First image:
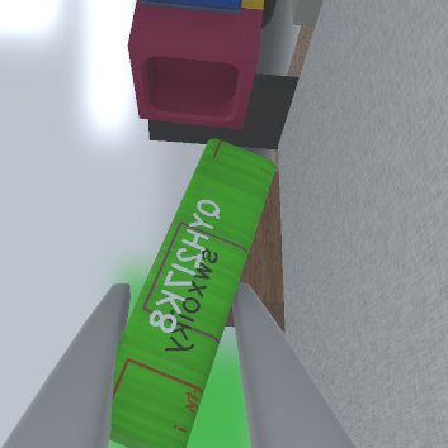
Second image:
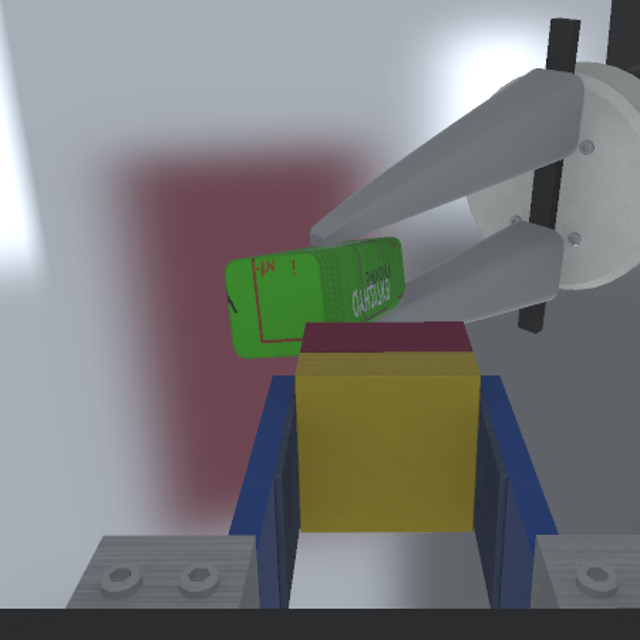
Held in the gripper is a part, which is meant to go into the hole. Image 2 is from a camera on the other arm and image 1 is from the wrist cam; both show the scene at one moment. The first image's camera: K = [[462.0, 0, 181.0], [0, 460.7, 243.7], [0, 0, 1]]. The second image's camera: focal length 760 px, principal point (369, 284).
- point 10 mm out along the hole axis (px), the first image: (186, 125)
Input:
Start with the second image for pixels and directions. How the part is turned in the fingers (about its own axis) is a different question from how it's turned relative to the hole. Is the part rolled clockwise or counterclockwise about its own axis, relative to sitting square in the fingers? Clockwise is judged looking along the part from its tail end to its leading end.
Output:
clockwise
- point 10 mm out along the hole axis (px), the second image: (383, 371)
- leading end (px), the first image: (234, 170)
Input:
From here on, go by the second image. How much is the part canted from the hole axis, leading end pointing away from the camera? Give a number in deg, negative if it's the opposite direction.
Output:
-11
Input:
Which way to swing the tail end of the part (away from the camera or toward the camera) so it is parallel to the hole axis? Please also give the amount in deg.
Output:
toward, 11°
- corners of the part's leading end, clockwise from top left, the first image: (212, 136), (276, 162), (254, 200), (197, 177)
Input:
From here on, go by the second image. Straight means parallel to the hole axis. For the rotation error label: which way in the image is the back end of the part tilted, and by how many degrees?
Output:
Right, 16°
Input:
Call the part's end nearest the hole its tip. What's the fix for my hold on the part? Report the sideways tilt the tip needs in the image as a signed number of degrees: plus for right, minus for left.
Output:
16°
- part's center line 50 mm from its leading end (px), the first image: (178, 315)
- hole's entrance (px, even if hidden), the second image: (384, 392)
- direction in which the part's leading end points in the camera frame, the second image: [-0.25, 0.10, -0.96]
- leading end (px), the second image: (274, 307)
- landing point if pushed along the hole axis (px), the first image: (237, 142)
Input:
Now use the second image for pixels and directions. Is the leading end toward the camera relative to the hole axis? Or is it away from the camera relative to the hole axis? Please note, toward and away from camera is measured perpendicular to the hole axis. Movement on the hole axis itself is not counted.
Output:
toward
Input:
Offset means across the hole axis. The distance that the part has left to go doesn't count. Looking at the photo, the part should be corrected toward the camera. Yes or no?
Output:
No
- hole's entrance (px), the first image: (191, 92)
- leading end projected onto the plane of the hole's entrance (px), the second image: (268, 324)
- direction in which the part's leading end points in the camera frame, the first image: [0.33, -0.80, 0.51]
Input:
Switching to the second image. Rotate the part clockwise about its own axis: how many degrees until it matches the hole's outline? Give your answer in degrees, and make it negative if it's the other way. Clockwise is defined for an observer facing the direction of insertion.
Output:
-8
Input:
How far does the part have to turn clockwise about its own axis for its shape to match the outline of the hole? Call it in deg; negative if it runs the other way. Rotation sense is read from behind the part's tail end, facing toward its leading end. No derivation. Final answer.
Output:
-8
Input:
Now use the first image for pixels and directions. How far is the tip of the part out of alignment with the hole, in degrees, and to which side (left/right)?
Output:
12 degrees, right
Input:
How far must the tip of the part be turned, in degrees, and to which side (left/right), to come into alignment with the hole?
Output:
12 degrees, left
